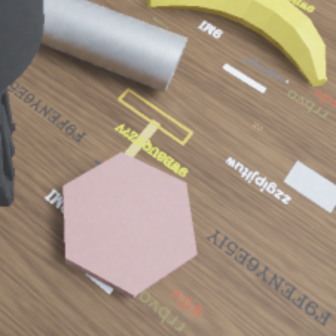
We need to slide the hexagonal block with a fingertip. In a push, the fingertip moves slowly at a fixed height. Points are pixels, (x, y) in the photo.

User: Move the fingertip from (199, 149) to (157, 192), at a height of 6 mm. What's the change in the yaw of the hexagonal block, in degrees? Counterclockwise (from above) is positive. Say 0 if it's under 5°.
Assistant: 0
